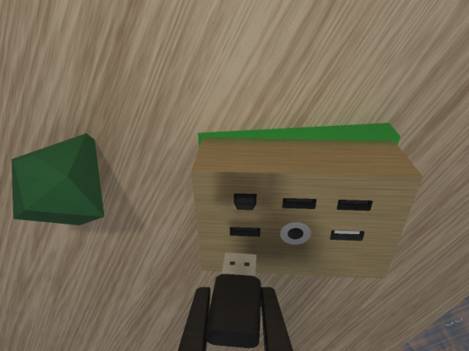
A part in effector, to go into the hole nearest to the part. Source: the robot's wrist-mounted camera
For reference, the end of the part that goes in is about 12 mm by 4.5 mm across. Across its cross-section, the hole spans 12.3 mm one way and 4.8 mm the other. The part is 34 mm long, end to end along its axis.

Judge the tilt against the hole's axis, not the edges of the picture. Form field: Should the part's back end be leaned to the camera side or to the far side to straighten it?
The back end should be leaned 5° to the far side.

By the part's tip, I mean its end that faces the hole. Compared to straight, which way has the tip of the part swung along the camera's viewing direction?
Away from the camera

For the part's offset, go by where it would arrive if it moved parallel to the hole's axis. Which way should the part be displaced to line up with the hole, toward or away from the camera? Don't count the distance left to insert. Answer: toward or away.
toward

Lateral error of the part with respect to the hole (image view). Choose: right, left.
Left
